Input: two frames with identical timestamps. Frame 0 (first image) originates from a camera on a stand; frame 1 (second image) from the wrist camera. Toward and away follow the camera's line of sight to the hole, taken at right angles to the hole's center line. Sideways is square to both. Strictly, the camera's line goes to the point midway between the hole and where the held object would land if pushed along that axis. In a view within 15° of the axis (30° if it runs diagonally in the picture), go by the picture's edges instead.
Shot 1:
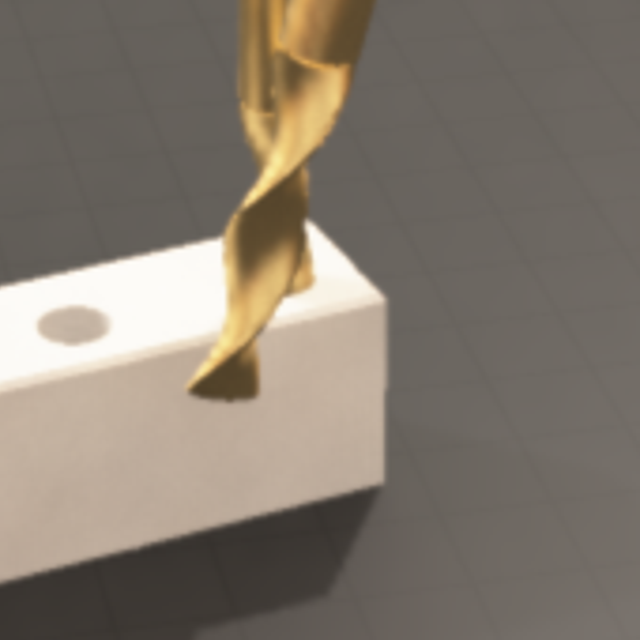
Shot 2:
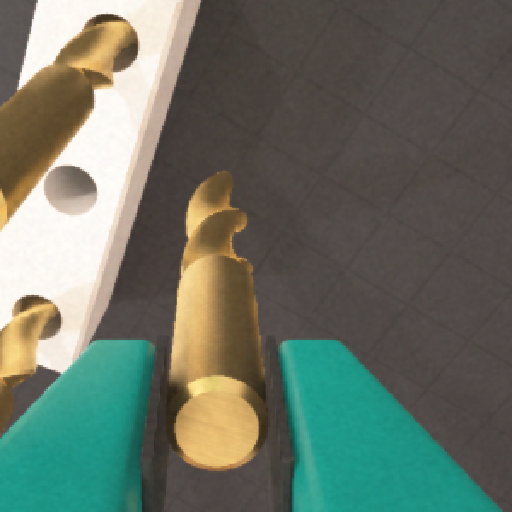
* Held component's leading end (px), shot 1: [222, 391]
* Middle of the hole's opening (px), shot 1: [74, 325]
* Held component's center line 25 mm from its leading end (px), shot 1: [262, 248]
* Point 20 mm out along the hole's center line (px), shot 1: [70, 211]
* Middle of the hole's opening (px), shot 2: [70, 190]
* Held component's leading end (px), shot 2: [216, 196]
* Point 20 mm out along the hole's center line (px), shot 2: [41, 231]
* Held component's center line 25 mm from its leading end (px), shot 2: [216, 230]
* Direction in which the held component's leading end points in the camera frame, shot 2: [0.00, -0.29, 0.96]
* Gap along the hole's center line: 2.4 mm
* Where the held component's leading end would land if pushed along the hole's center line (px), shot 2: [218, 192]
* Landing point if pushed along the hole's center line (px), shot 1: [222, 405]
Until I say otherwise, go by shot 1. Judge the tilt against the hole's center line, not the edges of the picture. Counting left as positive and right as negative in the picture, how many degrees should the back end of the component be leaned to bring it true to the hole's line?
14°
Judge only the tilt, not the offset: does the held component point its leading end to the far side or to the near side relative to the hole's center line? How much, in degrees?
0°
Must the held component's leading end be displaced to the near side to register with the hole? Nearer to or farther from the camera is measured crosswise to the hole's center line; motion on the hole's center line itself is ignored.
No
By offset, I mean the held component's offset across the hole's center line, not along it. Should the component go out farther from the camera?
Yes
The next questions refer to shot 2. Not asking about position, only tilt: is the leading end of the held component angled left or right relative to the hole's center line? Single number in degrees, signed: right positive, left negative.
-3
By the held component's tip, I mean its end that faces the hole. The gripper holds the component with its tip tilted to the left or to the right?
The tip is tilted to the left.
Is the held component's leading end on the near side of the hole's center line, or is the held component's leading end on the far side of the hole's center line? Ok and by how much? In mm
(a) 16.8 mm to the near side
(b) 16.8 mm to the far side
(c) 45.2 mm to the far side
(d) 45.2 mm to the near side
a
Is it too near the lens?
Yes
